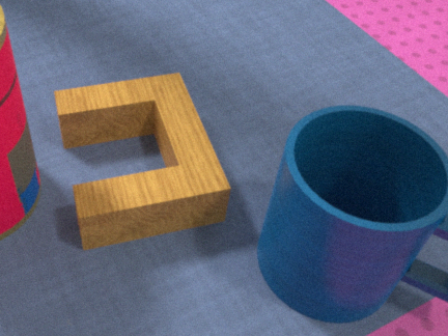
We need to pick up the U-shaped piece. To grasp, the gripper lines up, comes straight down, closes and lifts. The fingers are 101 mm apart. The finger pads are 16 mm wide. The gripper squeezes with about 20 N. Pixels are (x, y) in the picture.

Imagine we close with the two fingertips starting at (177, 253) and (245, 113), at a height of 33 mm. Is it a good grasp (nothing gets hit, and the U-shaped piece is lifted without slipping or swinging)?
No.
